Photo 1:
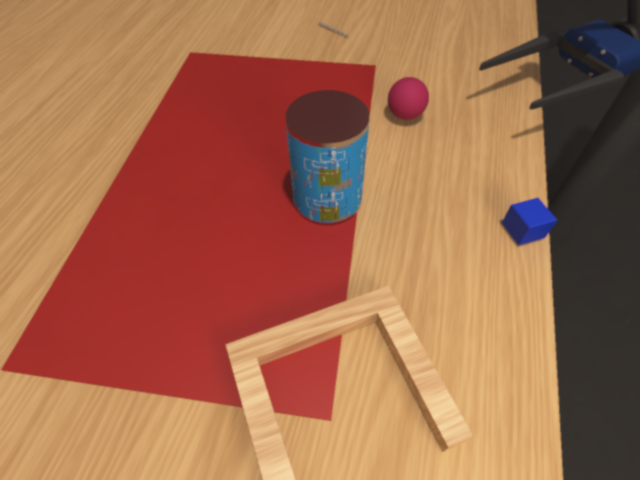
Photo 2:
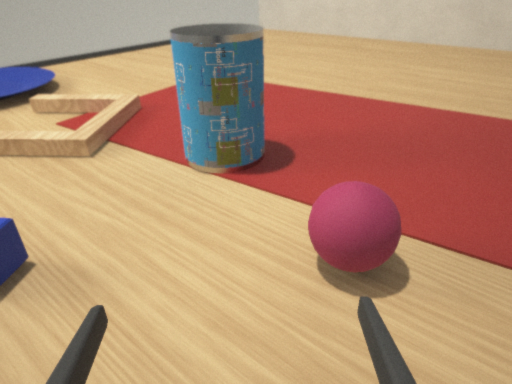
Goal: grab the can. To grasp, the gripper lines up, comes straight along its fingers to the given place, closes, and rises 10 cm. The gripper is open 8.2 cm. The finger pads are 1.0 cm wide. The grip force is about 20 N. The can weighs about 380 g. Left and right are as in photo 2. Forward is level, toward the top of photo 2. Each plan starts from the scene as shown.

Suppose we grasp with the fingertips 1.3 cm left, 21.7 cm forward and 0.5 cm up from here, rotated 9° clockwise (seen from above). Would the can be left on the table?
Yes

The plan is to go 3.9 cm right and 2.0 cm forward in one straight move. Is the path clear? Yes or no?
Yes

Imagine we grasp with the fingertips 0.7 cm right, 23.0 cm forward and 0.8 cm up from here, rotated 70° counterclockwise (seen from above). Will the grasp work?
No

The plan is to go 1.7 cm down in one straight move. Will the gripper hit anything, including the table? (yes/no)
no

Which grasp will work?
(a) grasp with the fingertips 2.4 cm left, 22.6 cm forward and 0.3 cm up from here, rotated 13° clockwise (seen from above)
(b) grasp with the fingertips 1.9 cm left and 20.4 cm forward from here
(a)
